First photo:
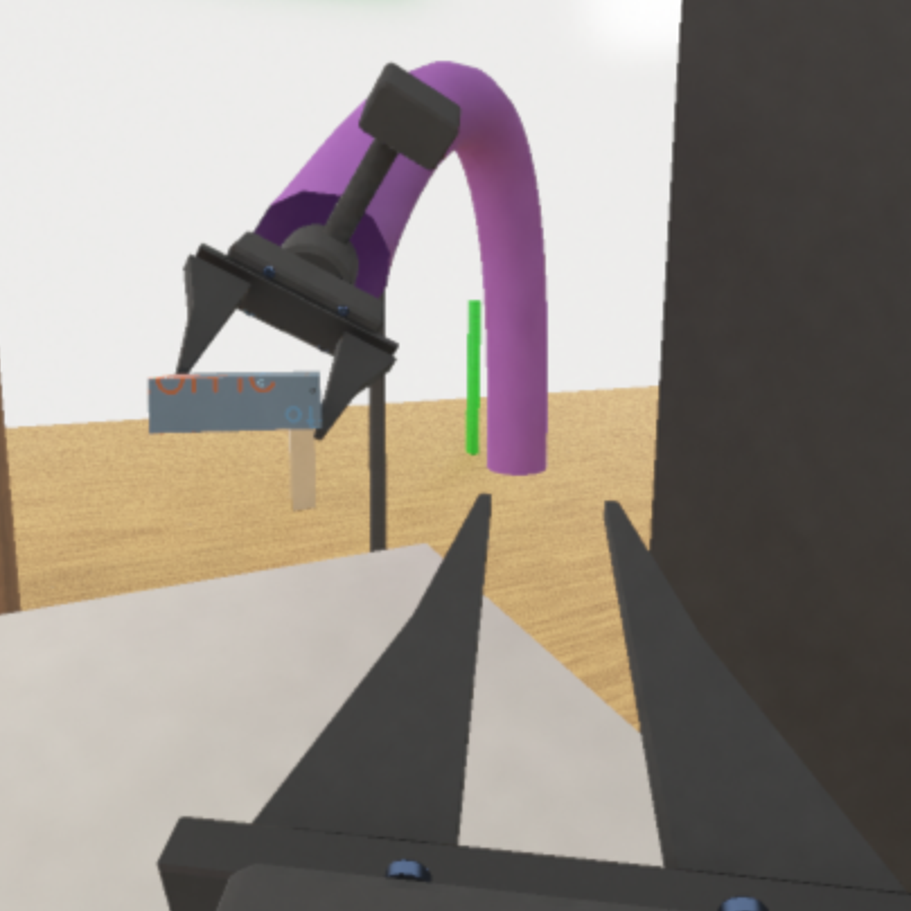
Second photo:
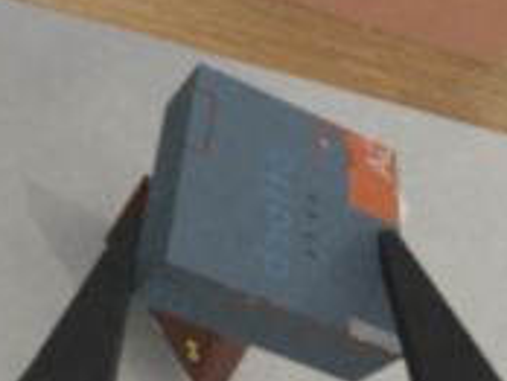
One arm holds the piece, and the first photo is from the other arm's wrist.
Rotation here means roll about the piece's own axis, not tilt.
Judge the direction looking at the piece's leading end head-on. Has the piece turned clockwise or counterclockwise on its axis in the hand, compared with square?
counterclockwise
